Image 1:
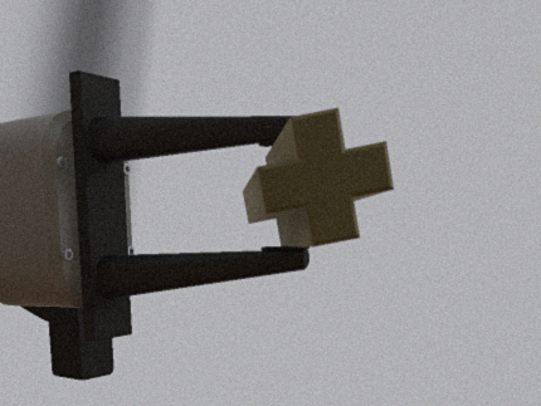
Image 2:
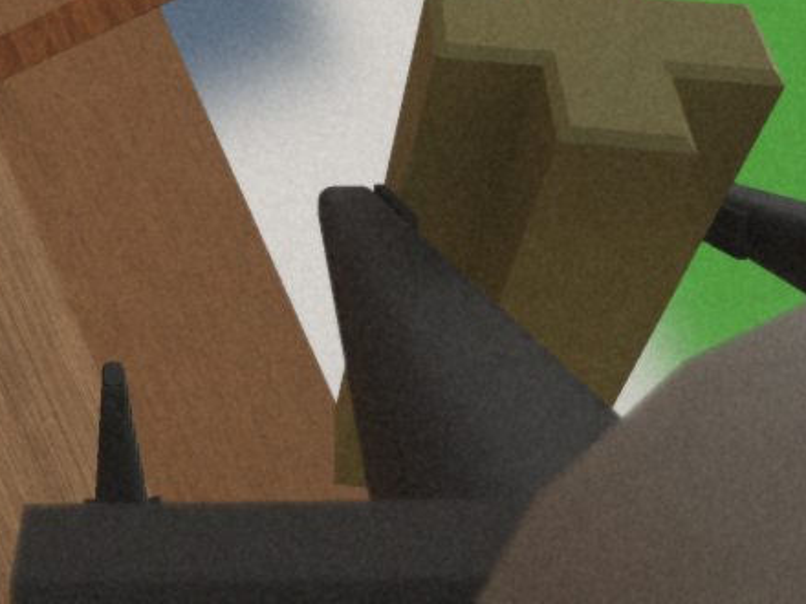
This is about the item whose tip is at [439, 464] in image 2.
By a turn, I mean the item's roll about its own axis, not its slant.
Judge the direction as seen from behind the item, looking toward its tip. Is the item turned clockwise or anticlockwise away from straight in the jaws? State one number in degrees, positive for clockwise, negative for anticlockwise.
8.8
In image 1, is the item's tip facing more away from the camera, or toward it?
Toward
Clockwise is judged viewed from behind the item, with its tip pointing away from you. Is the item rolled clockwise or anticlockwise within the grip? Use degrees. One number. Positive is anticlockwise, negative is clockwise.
-8.8
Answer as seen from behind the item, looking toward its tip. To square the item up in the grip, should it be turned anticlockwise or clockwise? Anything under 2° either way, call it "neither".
Anticlockwise
